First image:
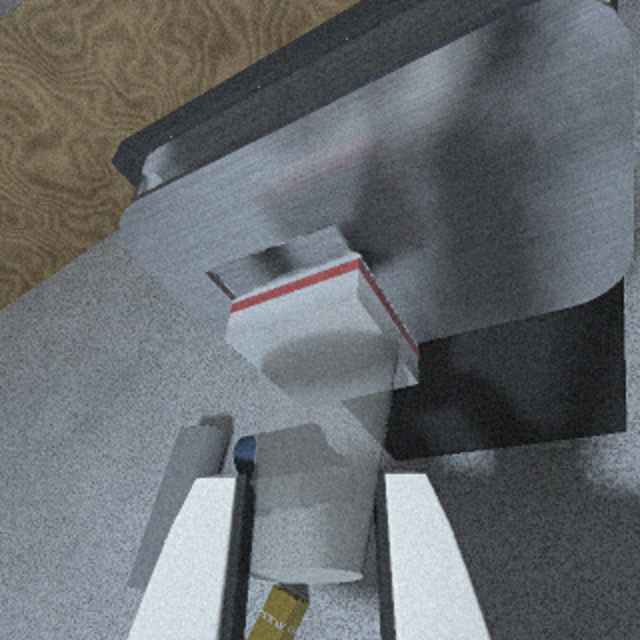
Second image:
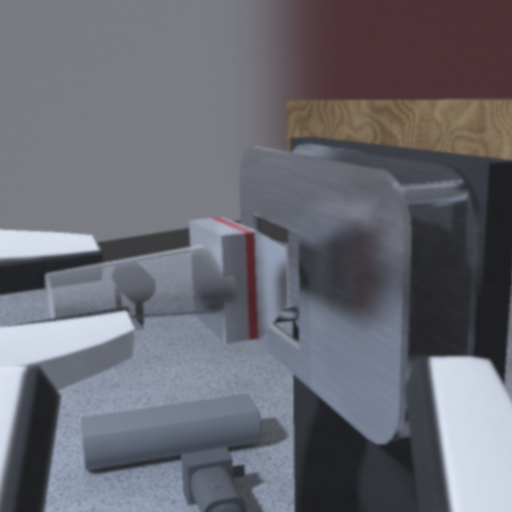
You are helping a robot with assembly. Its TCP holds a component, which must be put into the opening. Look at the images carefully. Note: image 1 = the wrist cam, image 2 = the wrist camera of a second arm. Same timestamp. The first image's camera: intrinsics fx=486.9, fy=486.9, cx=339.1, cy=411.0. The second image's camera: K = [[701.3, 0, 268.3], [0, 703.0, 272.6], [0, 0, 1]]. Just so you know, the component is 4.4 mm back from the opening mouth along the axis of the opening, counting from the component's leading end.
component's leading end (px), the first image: (333, 286)
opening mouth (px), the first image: (306, 299)
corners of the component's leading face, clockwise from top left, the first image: (284, 273), (348, 249), (380, 299), (320, 317)
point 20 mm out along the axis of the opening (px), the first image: (296, 366)
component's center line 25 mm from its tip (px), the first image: (323, 379)
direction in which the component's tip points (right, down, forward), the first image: [0.07, -0.87, 0.49]
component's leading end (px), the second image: (275, 270)
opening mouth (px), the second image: (275, 277)
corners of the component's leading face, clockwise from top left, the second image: (264, 238), (285, 248), (287, 303), (265, 291)
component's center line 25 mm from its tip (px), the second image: (192, 280)
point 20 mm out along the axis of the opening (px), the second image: (213, 285)
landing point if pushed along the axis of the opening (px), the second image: (289, 268)
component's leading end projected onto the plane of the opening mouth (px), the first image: (334, 272)
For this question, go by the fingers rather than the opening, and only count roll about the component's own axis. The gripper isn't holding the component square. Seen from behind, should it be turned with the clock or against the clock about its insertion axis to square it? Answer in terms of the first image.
It should be turned with the clock.
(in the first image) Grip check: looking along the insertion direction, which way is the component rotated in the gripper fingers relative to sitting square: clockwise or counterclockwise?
Counterclockwise
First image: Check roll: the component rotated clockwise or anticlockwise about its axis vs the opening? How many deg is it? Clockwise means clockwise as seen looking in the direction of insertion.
1.4° anticlockwise
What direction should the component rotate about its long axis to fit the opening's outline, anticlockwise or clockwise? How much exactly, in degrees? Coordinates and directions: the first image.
1.4° clockwise
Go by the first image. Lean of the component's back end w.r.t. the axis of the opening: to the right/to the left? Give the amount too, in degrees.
0.3° right
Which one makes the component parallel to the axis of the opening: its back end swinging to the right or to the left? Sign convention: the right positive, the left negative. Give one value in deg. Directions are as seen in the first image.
-0.3
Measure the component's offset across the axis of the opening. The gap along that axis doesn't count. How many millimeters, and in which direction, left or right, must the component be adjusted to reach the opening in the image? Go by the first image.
6.0 mm, left
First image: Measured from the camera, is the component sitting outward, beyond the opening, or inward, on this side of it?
Inward
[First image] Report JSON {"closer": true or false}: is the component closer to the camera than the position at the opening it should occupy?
{"closer": true}
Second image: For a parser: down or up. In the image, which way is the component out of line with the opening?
up
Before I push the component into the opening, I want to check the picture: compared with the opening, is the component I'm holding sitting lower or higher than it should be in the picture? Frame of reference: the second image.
higher
